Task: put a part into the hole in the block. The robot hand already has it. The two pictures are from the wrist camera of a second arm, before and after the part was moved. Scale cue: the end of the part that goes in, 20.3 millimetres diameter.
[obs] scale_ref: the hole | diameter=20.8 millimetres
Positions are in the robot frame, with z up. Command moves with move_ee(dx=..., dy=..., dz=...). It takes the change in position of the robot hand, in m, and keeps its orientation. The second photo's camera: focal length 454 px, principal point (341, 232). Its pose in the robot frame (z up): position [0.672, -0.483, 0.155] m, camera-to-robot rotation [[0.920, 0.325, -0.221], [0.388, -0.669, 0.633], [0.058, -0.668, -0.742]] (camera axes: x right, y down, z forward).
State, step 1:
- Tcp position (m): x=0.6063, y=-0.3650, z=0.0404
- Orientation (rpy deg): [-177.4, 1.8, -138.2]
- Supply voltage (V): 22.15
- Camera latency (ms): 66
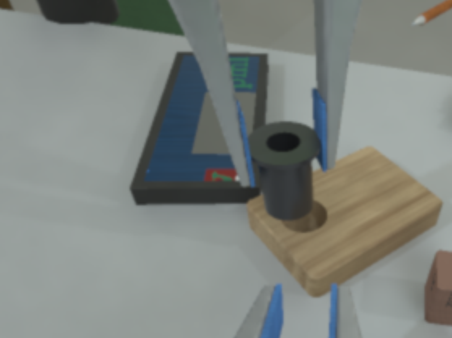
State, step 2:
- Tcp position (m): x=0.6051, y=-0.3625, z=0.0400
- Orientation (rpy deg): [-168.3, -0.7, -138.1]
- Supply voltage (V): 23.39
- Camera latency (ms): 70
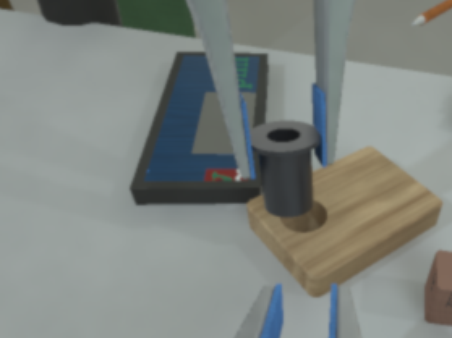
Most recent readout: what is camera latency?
70 ms
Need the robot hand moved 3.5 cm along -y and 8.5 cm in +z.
move_ee(dx=0.0000, dy=-0.0350, dz=0.0850)
